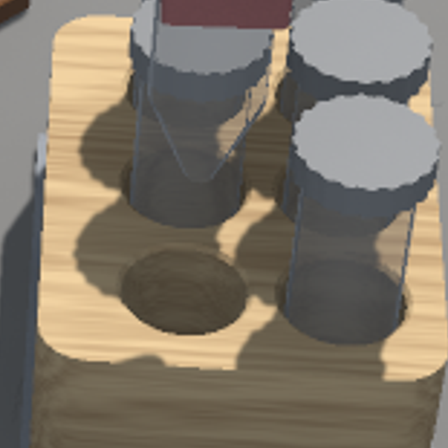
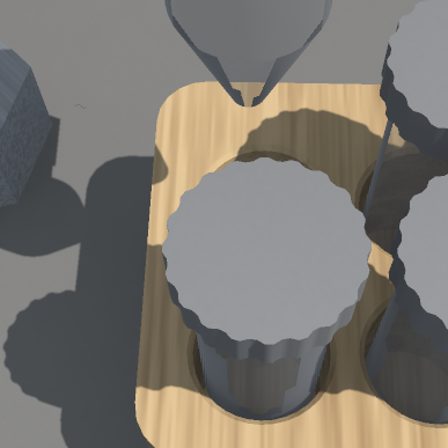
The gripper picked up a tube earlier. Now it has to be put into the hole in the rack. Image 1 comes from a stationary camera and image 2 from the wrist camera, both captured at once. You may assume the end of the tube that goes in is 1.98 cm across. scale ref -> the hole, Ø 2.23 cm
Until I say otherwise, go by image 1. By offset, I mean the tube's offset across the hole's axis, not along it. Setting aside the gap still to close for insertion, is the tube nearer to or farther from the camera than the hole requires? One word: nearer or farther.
nearer
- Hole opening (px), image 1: [184, 288]
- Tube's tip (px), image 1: [198, 173]
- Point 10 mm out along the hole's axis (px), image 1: [189, 246]
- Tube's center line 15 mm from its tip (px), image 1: [205, 106]
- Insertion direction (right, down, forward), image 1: [0.02, 0.75, 0.67]
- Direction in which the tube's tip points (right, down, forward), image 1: [0.02, 0.75, 0.67]
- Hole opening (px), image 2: [264, 201]
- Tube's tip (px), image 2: [248, 92]
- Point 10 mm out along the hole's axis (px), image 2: [265, 170]
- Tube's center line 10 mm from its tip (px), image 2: [248, 41]
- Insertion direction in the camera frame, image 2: [0.00, 0.37, 0.93]
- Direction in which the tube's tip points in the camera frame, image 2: [0.00, 0.37, 0.93]
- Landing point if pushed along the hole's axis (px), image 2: [248, 202]
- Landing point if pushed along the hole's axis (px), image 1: [185, 298]
